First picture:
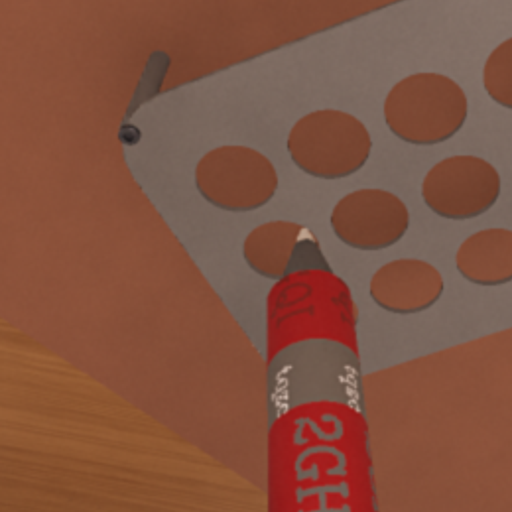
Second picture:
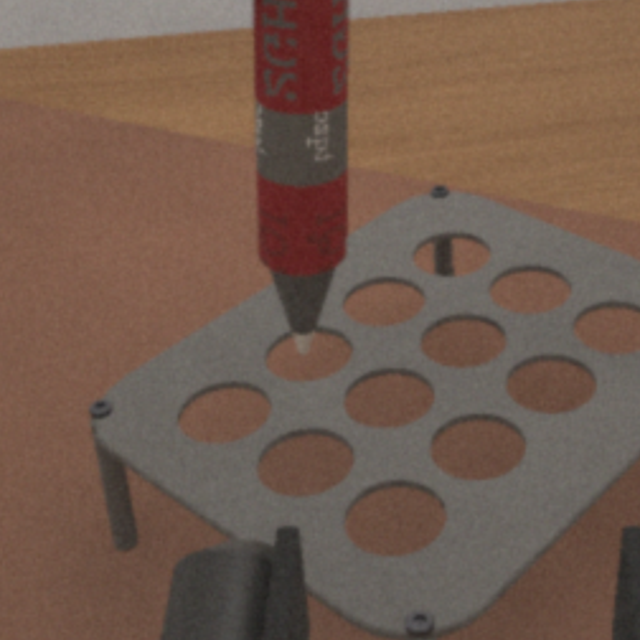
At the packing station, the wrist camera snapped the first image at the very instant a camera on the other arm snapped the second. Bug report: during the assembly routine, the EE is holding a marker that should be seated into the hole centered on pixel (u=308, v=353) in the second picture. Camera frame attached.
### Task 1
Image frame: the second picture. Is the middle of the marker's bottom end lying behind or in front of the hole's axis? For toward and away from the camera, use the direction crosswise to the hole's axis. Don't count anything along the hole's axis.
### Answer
in front
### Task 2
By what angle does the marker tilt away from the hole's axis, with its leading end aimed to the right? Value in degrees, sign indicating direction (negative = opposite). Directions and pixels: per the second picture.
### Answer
-5
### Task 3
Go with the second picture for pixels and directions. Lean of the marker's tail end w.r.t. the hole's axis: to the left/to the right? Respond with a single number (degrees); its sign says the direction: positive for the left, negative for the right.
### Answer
-5
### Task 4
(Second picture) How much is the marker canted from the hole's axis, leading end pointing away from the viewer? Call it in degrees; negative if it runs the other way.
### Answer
-2
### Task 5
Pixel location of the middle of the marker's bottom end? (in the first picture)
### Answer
[304, 231]
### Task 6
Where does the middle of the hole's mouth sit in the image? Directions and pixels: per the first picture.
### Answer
[329, 145]
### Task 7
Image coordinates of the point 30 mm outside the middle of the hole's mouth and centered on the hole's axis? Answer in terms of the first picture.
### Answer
[325, 231]
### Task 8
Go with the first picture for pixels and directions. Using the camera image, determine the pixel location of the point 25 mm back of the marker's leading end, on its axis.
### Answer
[310, 312]
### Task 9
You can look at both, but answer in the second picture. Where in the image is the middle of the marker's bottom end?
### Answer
[303, 352]
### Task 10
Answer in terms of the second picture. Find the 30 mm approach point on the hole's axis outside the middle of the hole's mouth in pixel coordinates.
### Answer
[295, 227]
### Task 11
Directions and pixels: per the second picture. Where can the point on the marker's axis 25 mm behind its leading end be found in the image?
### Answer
[302, 237]
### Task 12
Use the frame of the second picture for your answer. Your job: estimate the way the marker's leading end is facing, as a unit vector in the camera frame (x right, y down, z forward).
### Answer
[-0.04, 0.92, 0.38]
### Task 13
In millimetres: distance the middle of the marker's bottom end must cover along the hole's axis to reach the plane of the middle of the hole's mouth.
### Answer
12 mm
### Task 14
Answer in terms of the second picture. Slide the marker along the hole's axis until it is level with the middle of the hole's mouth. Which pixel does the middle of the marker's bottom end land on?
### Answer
[308, 401]
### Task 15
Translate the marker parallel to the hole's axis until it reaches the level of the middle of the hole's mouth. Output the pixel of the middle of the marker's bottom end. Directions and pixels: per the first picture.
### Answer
[307, 198]
